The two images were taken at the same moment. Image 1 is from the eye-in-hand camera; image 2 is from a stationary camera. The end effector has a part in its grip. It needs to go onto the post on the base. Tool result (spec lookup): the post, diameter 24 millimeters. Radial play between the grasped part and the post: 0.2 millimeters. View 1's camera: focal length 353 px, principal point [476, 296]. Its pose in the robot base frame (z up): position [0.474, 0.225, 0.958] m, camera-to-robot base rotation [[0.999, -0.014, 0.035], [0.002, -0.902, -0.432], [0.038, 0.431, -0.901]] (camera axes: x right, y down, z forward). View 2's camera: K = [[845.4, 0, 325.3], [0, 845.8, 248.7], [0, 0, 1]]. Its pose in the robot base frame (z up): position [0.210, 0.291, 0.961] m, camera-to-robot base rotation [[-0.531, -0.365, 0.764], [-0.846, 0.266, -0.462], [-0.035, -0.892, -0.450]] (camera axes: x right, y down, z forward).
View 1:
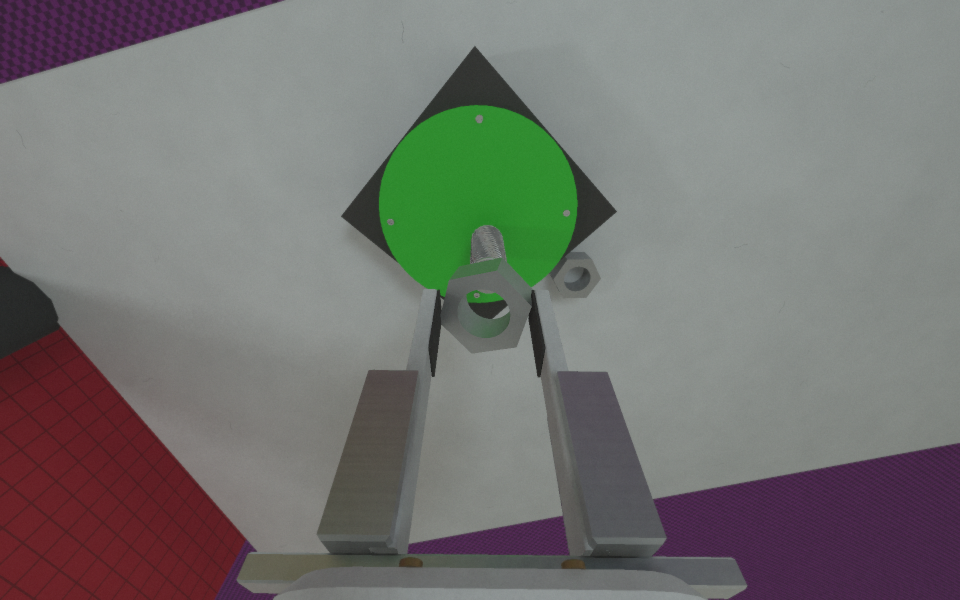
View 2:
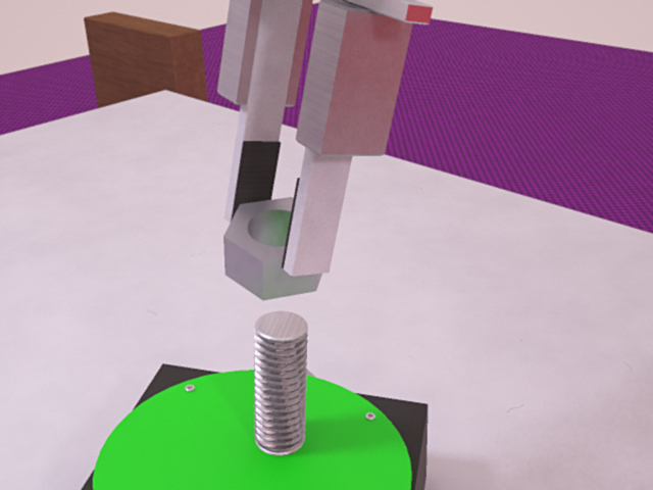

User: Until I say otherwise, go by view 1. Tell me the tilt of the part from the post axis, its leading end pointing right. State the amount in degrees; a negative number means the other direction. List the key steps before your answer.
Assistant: Leading end at [490, 297]
20 mm back along its center line: [483, 314]
If it were straight, that would be at [491, 318]
The difference has a component of 7.1 px left
At about 2.18 px/mm, that's 7.1 / 2.18 = 3.3 mm
Its rear end leans asin(3.3 / 20) = 9° that way, so its leading end points right
Final answer: 9
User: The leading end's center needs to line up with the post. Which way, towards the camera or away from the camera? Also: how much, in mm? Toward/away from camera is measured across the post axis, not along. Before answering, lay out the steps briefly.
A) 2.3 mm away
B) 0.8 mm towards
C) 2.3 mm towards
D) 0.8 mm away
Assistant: View 1: leading end at [490, 297], post at [488, 276]
View 2: leading end at [277, 266], post at [281, 324]
Let g be the gap along the axis, d the offset away from view 1's camera, and s the offset to the right in view 1
s ≈ 0.1 mm
In view 1 it looks 10.5 mm out along the axis: 0.43 g + 0.9 d = 10.5
In view 2 it looks 23.9 mm out along the axis: 0.84 g + 0.3 d + 0.45 s = 23.9
Solving: g = 29.2 mm, d = -2.3 mm
Final answer: A
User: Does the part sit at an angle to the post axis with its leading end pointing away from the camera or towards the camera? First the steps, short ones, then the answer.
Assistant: If it were straight, the part would be seen about 29° from end-on
It's seen about 24° from end-on
Its rear end leans 29 - 24 = 5° towards the camera, so its leading end points away from the camera
Final answer: away
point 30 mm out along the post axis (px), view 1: [490, 301]
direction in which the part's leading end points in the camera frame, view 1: [0.18, -0.38, 0.91]
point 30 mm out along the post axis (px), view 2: [281, 263]
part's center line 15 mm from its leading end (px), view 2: [277, 238]
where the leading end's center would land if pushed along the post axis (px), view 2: [276, 325]
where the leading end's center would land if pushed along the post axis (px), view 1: [488, 273]
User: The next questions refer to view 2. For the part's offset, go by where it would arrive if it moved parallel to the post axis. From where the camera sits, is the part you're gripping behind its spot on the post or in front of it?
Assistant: In front
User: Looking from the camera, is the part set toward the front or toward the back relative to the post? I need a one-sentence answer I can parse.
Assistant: It is set toward the front.
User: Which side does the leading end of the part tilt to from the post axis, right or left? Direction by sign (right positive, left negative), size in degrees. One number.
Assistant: 0
